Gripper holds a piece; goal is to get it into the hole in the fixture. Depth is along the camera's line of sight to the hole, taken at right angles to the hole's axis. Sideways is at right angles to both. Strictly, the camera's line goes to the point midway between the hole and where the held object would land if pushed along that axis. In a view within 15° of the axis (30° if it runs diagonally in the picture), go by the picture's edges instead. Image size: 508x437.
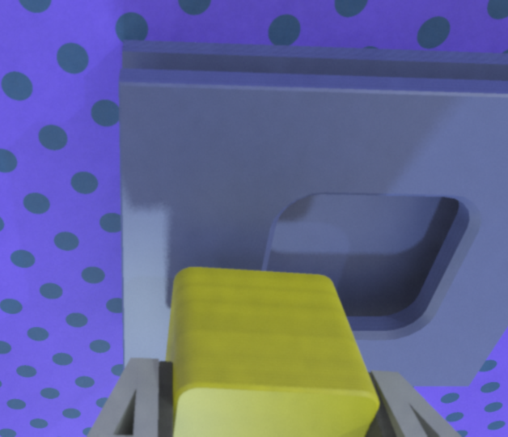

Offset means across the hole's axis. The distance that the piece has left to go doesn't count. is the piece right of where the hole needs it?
no
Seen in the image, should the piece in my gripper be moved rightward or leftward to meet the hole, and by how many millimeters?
Rightward, 24 mm
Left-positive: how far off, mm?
24 mm
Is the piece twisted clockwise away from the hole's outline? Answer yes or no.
Yes
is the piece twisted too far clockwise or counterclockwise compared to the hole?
clockwise
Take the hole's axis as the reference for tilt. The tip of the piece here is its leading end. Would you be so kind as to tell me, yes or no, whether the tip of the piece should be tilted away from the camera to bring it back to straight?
No
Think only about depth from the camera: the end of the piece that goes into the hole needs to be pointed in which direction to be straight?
Toward the camera
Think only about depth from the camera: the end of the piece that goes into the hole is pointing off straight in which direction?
Away from the camera
